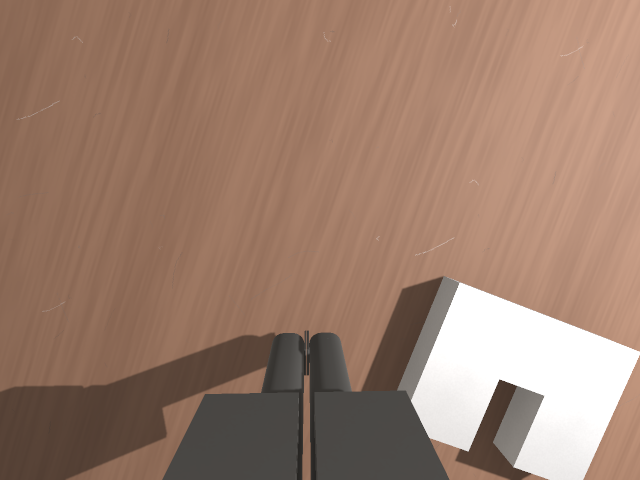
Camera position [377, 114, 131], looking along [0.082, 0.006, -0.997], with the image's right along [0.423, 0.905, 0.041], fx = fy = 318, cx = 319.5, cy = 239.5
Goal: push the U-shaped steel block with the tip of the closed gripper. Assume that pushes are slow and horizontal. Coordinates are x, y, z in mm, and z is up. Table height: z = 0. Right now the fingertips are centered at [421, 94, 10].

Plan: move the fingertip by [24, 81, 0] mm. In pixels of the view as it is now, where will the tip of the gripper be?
[514, 307]

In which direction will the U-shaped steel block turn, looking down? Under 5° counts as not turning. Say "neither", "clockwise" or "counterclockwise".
clockwise

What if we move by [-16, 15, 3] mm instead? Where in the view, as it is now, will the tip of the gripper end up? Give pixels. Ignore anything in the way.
[323, 291]

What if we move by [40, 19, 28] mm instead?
[415, 460]

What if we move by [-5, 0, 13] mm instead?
[300, 344]
